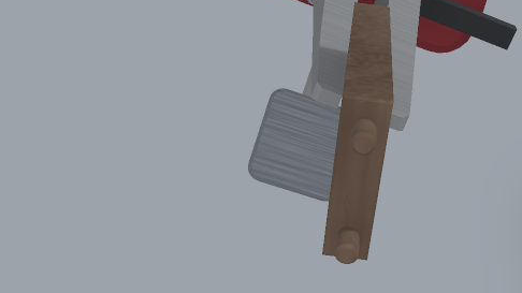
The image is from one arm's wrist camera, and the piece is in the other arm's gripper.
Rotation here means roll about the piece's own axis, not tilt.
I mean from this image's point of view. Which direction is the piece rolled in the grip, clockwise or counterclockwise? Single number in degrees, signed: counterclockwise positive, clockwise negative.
13

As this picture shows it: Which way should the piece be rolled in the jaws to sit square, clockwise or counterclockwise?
Clockwise
